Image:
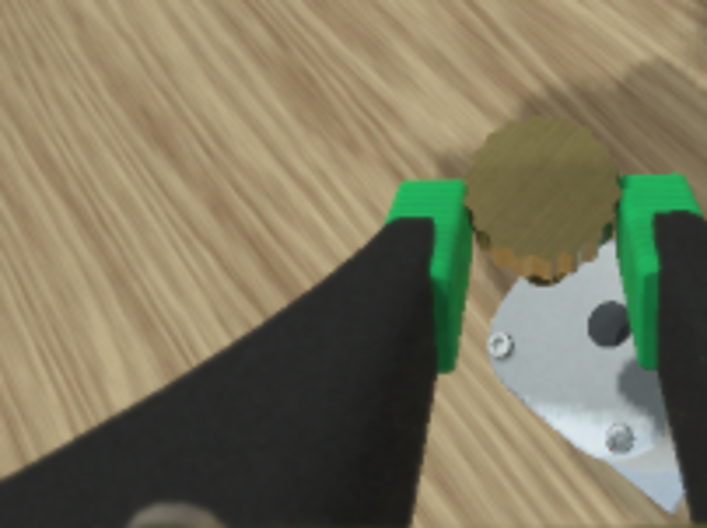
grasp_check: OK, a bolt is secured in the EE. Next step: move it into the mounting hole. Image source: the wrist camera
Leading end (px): (544, 262)
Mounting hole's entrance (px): (609, 324)
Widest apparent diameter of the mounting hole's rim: 48 px
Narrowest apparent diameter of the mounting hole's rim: 44 px
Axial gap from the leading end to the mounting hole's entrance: 0.0281 m
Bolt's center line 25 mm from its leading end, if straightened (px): (469, 207)
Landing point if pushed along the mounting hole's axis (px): (605, 308)
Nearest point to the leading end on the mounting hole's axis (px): (548, 281)
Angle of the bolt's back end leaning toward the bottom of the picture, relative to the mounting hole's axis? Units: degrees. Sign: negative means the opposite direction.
-1
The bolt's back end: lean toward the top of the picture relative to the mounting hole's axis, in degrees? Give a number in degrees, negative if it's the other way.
1
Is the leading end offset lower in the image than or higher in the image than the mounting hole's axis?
Higher
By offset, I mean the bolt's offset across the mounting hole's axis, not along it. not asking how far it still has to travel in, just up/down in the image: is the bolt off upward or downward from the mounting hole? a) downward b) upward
b
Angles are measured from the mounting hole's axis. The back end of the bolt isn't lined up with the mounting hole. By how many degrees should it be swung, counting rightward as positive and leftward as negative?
-22°
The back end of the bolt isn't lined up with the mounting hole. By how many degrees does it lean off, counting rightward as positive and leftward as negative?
+22°
